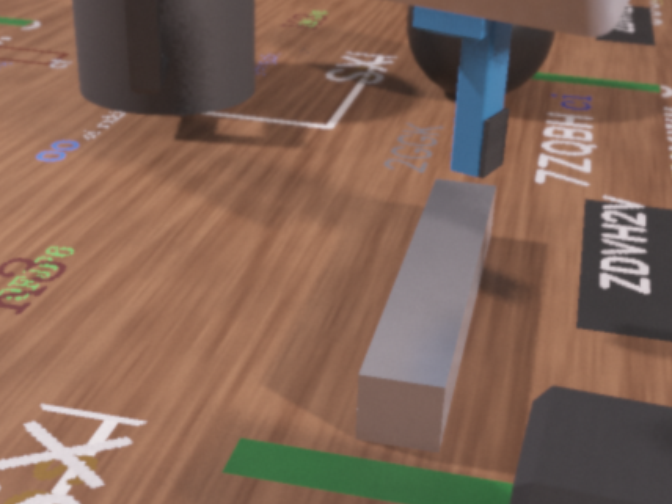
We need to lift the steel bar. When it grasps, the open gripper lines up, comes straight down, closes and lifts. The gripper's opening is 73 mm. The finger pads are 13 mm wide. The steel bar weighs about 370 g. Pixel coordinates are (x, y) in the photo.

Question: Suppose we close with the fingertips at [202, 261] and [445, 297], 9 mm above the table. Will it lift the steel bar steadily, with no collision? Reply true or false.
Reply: false
